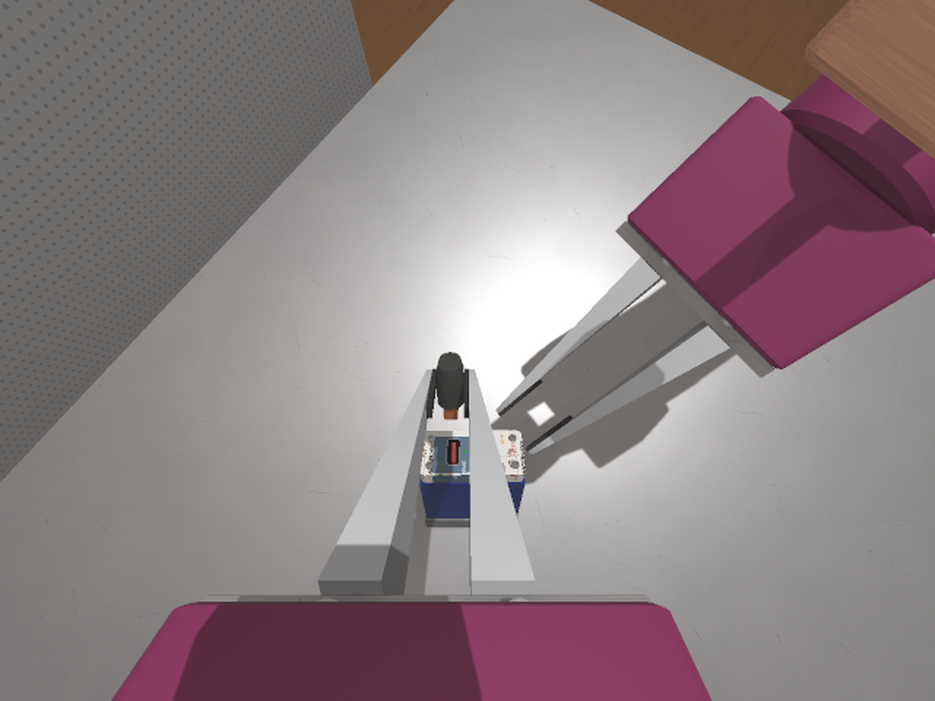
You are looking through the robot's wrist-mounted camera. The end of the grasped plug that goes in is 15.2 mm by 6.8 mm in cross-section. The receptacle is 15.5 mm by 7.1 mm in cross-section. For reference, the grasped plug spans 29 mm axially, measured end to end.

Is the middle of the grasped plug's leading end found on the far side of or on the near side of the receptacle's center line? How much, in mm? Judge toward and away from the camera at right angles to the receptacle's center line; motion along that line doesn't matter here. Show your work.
Tip at (451,408), receptacle at (453,451)
Gap along the axis ≈ 41.6 mm
Pushed straight in, it lands at (453,451)
Its miss has a component of 0.1 px to the near side
Scale that way ≈ 1.59 px/mm
Offset = 0.1 / 1.59 = 0.1 mm
So: 0.1 mm to the near side
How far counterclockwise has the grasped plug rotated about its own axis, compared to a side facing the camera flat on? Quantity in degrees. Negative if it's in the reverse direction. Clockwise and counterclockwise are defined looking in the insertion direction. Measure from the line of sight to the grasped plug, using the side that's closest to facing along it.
-3
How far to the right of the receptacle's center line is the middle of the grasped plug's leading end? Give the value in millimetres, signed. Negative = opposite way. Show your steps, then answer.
Tip at (451,408), receptacle at (453,451)
Gap along the axis ≈ 41.6 mm
Pushed straight in, it lands at (453,451)
Its miss has a component of 0.2 px right
Scale that way ≈ 1.77 px/mm
Offset = 0.2 / 1.77 = 0.1 mm
So: 0.1
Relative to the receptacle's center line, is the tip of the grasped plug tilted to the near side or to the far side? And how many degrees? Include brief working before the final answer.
If it were straight, the grasped plug would be seen about 35° from end-on
It's seen about 45° from end-on
Its tail end leans 45 - 35 = 10° to the far side, so its tip points to the near side
So: 10° to the near side
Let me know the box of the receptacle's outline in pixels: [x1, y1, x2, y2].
[446, 439, 459, 464]
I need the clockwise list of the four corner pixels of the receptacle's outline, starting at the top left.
(447,439), (459,439), (459,464), (446,464)
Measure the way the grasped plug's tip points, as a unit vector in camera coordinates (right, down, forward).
[0.00, 0.80, 0.60]
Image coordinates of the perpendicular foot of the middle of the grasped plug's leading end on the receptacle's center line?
(451,408)
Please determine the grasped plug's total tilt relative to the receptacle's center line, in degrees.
9
